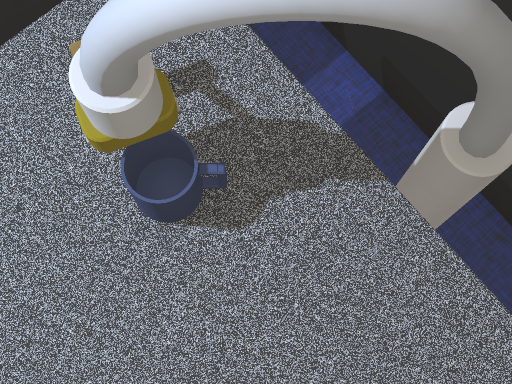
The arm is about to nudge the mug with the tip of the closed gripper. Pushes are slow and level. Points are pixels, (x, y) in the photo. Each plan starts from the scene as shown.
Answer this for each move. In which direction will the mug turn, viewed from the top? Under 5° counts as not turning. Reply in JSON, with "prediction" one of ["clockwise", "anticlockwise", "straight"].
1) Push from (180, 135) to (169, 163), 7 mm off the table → {"prediction": "anticlockwise"}
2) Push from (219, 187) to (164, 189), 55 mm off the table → {"prediction": "clockwise"}
